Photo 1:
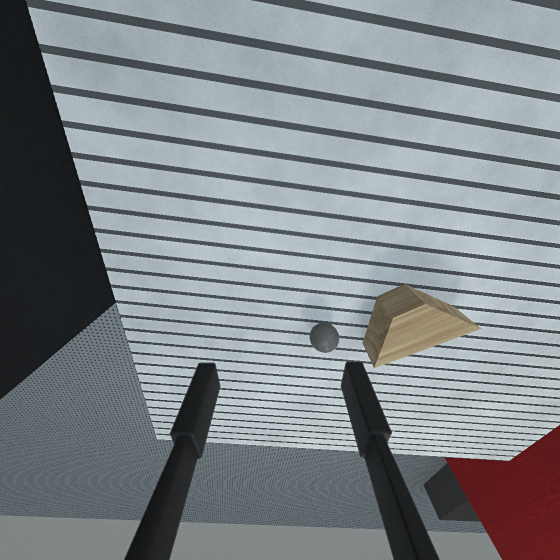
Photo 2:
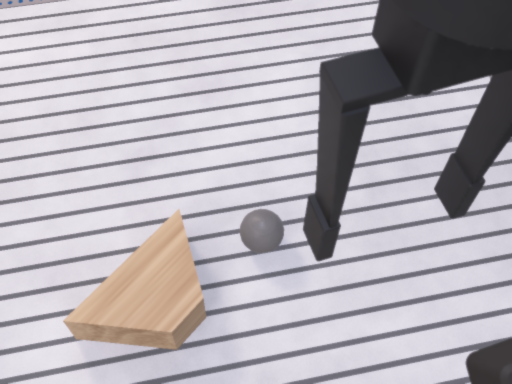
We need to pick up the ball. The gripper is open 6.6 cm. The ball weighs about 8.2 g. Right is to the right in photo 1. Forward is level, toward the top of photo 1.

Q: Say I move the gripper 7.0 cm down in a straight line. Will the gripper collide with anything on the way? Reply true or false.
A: false
